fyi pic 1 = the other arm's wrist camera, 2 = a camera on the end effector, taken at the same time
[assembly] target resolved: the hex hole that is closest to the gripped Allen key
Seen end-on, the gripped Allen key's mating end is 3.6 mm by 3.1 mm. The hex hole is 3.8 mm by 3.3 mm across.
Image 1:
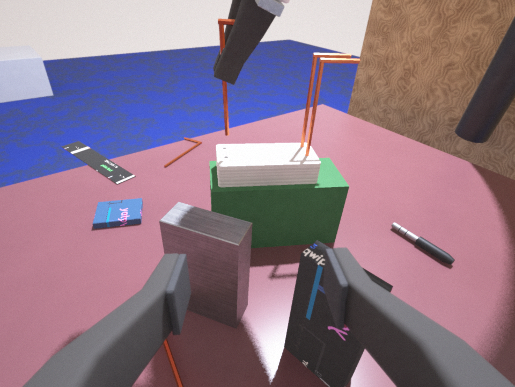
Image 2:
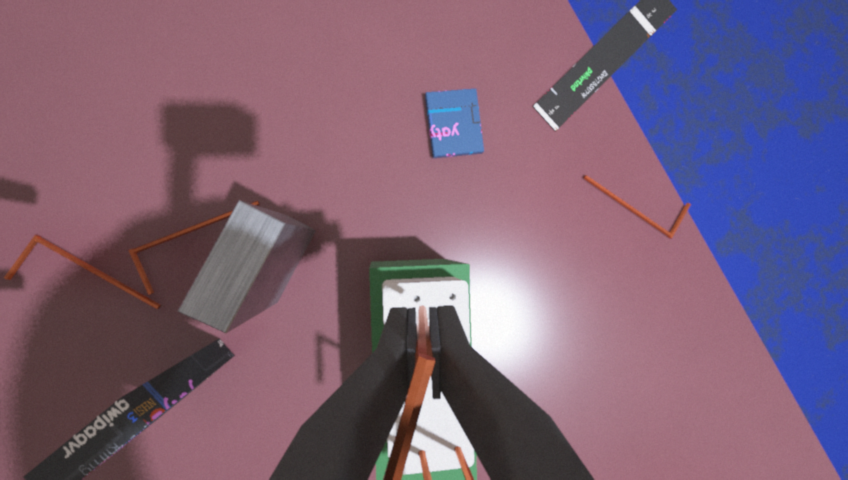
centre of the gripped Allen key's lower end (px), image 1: (227, 134)
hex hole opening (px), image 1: (226, 157)
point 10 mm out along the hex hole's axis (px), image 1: (225, 146)
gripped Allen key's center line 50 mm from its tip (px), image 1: (223, 74)
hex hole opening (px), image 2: (416, 298)
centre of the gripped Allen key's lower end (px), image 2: (422, 308)
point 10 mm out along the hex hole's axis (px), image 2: (419, 302)
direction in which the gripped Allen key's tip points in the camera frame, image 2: [-0.01, 0.06, 1.00]
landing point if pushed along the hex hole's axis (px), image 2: (416, 301)
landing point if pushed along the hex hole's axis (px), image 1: (227, 157)
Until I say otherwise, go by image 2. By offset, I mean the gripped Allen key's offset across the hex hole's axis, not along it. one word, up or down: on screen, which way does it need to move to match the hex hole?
up
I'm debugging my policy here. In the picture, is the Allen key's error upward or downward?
Downward
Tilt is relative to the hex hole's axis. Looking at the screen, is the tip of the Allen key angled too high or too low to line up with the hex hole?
Too low
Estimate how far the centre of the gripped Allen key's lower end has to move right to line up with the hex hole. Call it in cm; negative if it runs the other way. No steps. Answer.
0.0
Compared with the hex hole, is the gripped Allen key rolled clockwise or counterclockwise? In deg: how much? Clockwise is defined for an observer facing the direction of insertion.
Can't tell exactly from this view: probably between 33° clockwise and 2° clockwise. I'd look again from closer, or from another side.
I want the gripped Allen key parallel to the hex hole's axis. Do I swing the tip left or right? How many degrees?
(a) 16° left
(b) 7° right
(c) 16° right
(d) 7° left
d
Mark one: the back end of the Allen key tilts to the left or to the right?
left
